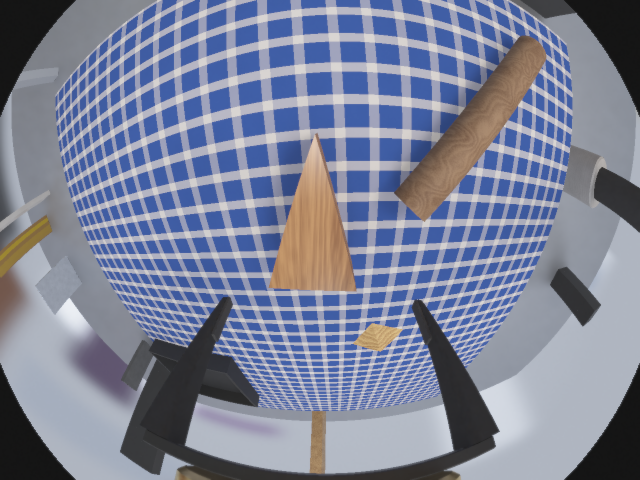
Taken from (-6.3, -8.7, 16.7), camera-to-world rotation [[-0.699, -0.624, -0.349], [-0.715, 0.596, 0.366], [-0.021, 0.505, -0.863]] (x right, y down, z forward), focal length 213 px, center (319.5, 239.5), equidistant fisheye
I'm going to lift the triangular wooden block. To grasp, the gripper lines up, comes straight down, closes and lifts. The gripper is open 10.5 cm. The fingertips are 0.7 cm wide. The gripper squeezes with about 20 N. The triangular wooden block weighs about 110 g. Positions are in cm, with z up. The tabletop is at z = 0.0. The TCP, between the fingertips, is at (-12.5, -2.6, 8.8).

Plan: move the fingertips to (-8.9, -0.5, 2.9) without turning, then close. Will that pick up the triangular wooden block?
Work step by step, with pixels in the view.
Open fingertips: (210, 234) and (339, 236)
Their height above the table: 2.9 cm
Way in: a finger hits the triangular wooden block at (343, 242).
Answer: No
